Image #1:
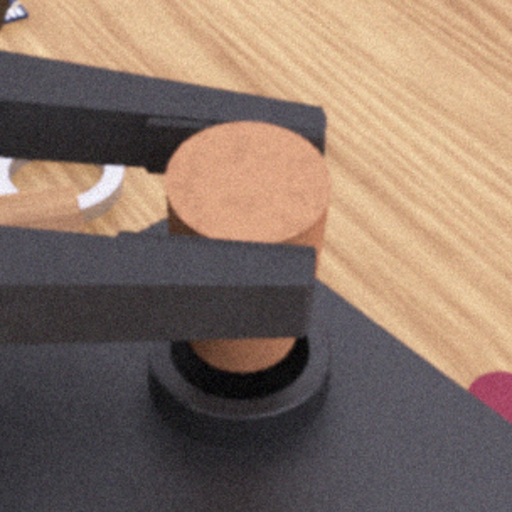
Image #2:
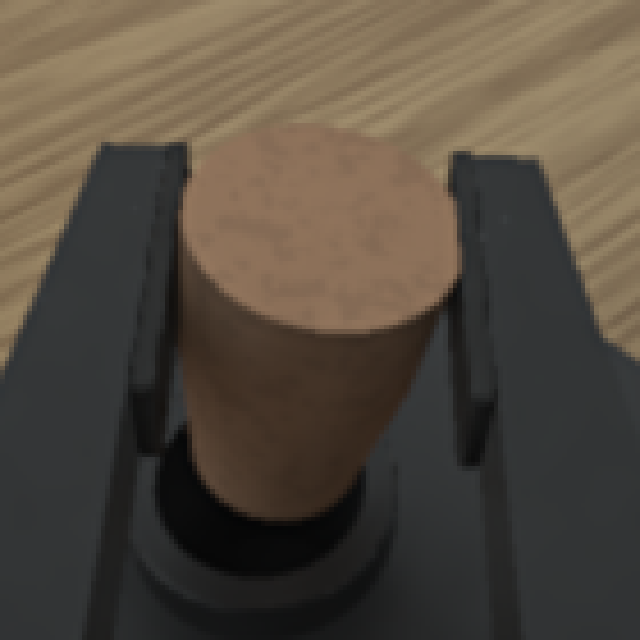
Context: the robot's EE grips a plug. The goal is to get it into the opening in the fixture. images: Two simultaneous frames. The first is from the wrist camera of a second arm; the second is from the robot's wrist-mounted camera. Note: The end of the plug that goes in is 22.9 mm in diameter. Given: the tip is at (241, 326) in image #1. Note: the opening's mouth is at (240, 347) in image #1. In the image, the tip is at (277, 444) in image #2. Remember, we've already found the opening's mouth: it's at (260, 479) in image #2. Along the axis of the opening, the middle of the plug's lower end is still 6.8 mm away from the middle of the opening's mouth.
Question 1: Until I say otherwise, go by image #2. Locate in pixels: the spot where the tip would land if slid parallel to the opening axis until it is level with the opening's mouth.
(278, 478)

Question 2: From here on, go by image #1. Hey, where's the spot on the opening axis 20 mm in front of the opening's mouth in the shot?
(243, 256)

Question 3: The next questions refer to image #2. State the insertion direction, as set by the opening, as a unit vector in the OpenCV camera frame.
[0.00, 0.68, 0.73]

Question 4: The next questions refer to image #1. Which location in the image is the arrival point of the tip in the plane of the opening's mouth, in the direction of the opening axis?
(240, 356)

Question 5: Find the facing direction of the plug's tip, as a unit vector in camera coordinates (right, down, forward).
[-0.05, 0.73, 0.68]

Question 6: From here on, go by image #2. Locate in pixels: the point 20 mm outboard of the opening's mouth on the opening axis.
(252, 372)

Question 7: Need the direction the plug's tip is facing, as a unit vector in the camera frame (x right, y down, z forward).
[-0.15, 0.68, 0.72]

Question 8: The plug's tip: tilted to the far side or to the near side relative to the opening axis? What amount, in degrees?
0°

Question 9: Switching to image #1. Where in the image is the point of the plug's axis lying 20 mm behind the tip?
(245, 245)

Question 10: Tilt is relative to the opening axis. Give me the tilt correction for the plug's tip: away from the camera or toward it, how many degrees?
Toward the camera, 8°

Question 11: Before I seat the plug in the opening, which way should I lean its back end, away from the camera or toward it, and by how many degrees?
Away from the camera, by 8 degrees.
